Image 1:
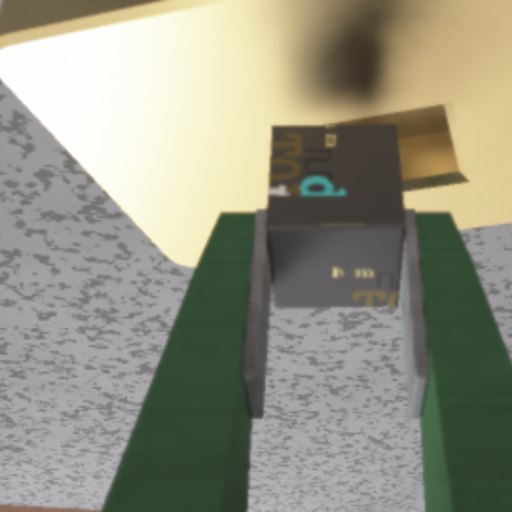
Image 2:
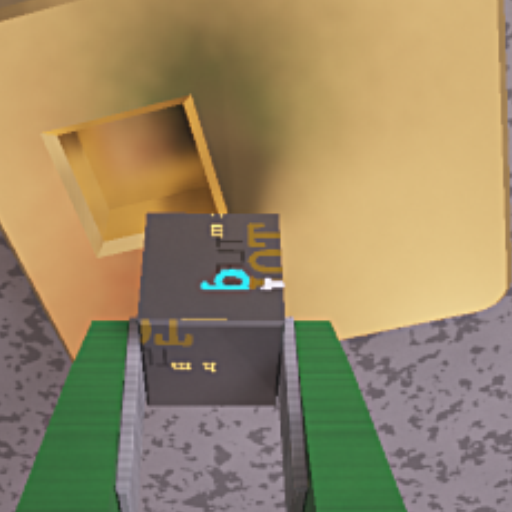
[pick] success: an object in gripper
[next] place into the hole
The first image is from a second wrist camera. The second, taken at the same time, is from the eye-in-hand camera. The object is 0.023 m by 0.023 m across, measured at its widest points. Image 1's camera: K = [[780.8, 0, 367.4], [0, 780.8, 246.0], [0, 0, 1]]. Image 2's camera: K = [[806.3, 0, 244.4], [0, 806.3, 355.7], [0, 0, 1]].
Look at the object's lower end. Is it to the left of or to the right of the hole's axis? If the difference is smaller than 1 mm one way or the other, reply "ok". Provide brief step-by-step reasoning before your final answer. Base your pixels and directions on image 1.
Leading end at (334, 167), hole at (397, 155)
Gap along the axis ≈ 10.4 mm
Pushed straight in, it lands at (334, 125)
Its miss has a component of 62.1 px to the left
Scale that way ≈ 4.81 px/mm
Offset = 62.1 / 4.81 = 12.9 mm
Answer: left
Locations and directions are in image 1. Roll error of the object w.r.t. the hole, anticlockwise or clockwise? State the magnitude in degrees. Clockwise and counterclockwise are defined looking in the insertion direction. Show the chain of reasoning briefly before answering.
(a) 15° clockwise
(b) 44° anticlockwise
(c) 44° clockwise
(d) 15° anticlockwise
Across its leading end, its midline runs from (278, 167) to (390, 166)
Matched to the hole, that would run from (281, 178) to (388, 156)
So it's rolled about 15° clockwise
Answer: a
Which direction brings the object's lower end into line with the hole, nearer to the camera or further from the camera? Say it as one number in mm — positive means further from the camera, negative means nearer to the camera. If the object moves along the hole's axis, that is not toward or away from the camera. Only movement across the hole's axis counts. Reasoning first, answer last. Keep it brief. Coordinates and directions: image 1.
Image 1: leading end at (334, 167), hole at (397, 155)
Image 2: leading end at (212, 258), hole at (140, 182)
Let g be the gap along the axis, d the offset away from image 1's camera, and s the offset to the right in image 1
s ≈ -12.9 mm
In image 1 it looks 1.6 mm out along the axis: 0.8 g + 0.6 d + 0.03 s = 1.6
In image 2 it looks 11.7 mm out along the axis: 0.51 g - 0.84 d + 0.18 s = 11.7
Solving: g = 10.3 mm, d = -10.4 mm
Answer: 10.4
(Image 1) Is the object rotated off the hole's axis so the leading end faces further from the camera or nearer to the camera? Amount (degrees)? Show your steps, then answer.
If it were straight, the object would be seen about 54° from end-on
It's seen about 44° from end-on
Its tail end leans 54 - 44 = 10° nearer to the camera, so its leading end points further from the camera
Answer: further, 10°
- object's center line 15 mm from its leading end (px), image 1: (335, 224)
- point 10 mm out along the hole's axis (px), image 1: (399, 194)
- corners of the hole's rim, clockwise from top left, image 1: (328, 130), (444, 110), (460, 178), (357, 194)
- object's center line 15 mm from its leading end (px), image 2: (212, 319)
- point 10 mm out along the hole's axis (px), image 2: (137, 211)
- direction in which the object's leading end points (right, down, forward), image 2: [-0.02, -0.78, 0.62]
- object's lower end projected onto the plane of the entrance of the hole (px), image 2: (212, 227)
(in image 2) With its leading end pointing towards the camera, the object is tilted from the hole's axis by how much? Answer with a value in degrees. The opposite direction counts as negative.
9
